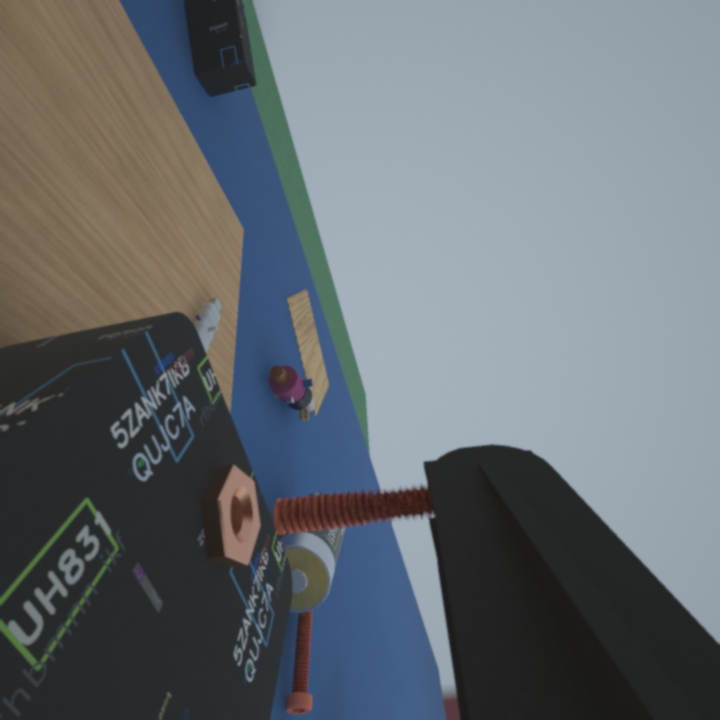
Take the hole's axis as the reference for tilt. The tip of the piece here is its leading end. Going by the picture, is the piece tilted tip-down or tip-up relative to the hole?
tip-up
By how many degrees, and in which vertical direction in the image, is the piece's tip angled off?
2° up
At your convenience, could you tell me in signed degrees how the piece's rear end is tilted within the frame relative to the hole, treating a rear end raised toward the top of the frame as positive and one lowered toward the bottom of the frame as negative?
-2°
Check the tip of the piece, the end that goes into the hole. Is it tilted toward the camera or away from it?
Toward the camera
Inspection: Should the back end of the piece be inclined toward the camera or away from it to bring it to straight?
The back end should be inclined 4° toward the camera.
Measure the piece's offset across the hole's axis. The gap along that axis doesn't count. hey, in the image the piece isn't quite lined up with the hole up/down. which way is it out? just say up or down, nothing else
down
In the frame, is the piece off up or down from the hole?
down
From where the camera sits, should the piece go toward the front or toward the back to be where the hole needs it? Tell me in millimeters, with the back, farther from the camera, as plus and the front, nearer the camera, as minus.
-0.9 mm
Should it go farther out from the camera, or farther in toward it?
Farther in toward the camera, 0.9 mm.
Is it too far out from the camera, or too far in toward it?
Too far out from the camera, 0.9 mm.
